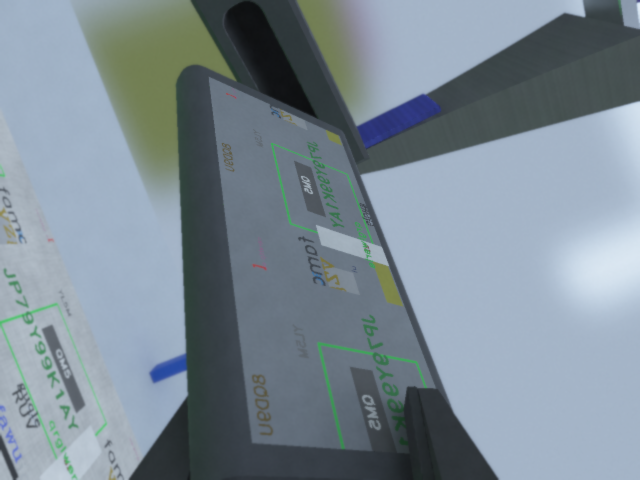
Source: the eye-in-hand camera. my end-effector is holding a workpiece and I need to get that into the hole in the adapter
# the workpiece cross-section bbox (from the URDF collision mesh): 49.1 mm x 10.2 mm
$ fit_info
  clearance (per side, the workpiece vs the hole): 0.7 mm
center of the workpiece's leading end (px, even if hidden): [266, 113]
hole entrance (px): [279, 87]
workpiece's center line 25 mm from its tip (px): [280, 172]
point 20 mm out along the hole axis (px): [281, 107]
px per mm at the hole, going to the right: 3.4
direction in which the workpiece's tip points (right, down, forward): [-0.20, -0.72, 0.67]
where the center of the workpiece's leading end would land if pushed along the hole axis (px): [266, 93]
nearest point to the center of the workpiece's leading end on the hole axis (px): [280, 106]

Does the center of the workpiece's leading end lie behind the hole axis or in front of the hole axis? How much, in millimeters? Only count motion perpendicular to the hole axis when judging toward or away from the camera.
2 mm behind

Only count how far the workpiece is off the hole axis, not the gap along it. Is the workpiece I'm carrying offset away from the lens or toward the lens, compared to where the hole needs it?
It's offset away from the lens.

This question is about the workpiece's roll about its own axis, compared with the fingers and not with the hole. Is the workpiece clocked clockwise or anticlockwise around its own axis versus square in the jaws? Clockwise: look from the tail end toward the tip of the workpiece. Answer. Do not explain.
clockwise

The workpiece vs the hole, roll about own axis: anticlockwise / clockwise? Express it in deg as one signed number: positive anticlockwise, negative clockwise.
32.1

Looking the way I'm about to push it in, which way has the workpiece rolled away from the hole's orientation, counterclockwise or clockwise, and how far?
Counterclockwise, 32.1°.

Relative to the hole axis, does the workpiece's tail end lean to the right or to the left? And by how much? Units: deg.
7.3° right

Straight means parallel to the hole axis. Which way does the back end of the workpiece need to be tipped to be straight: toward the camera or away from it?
The back end needs to be tipped toward the camera.
